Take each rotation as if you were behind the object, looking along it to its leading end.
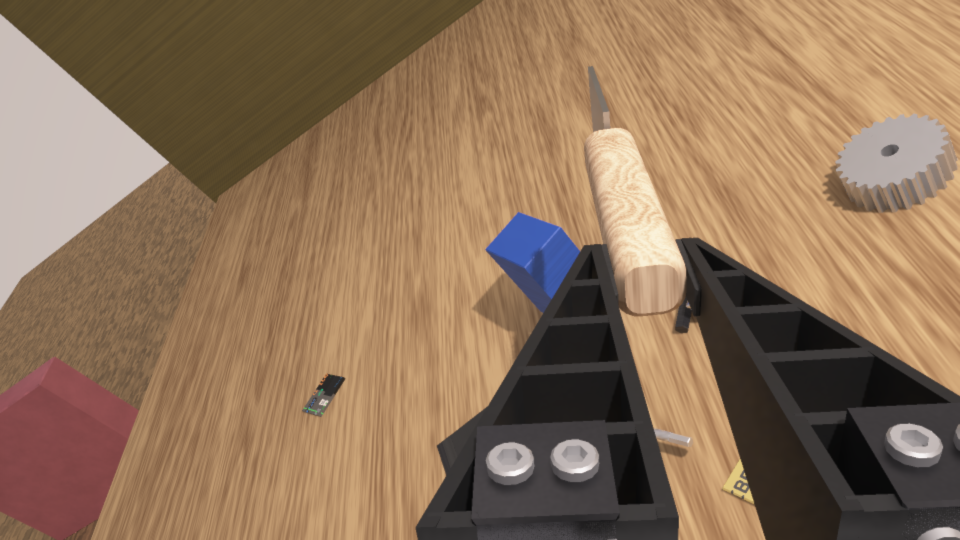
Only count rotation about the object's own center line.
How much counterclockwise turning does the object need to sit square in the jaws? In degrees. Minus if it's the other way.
-3
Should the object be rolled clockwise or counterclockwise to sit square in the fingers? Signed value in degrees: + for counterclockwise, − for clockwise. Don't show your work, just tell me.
-3
